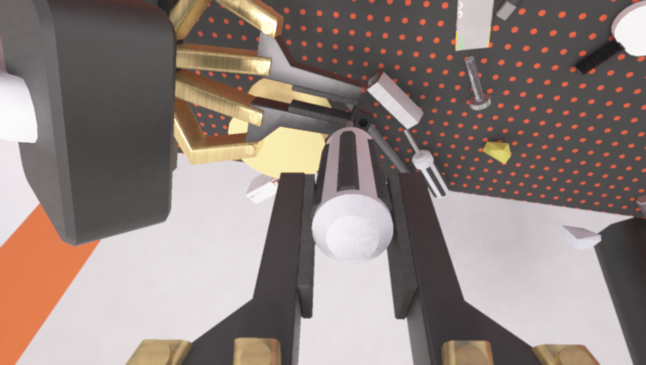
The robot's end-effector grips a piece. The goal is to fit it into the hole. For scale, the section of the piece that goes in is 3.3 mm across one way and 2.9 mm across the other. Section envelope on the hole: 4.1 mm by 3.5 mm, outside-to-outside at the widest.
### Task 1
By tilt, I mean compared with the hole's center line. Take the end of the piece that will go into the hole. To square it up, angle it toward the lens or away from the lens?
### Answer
Toward the lens

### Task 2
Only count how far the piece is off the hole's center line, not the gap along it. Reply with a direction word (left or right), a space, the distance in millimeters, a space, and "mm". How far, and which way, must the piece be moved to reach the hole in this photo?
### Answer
right 6 mm

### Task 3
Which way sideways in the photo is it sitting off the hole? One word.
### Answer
left
